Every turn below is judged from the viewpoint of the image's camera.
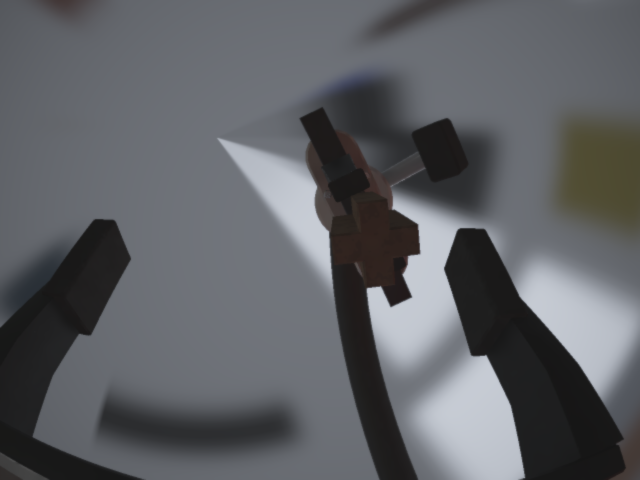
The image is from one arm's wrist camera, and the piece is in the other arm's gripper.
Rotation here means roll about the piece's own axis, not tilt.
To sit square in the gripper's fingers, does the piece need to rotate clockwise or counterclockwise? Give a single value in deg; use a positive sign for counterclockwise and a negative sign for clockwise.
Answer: 19
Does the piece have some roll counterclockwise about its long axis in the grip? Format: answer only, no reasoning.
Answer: no
